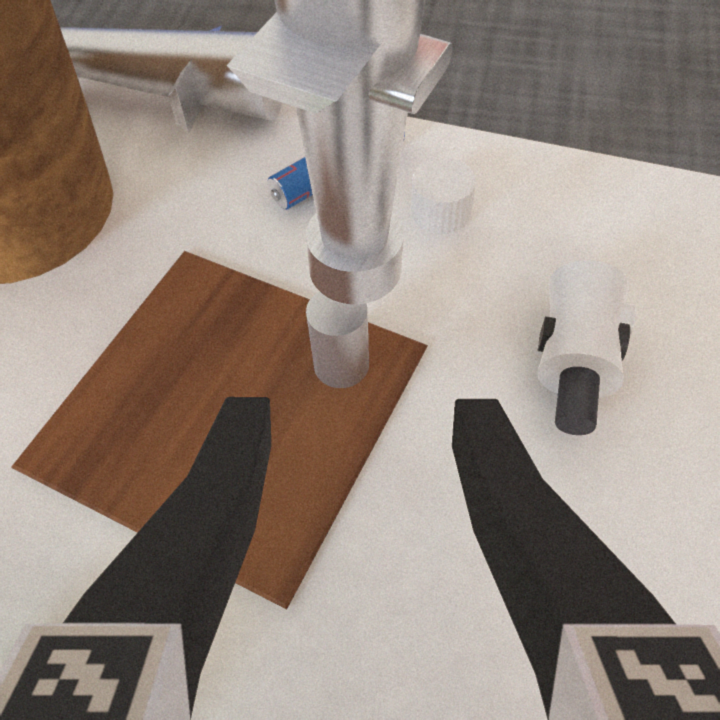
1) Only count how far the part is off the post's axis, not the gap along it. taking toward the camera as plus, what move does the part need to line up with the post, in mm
+2.1 mm
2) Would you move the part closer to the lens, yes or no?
Yes
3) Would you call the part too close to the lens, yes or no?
No
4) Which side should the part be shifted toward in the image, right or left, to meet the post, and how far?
Left, 4.6 mm
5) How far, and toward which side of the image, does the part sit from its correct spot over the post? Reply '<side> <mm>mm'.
right 4.6mm
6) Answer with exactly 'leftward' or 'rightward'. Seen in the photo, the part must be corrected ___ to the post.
leftward
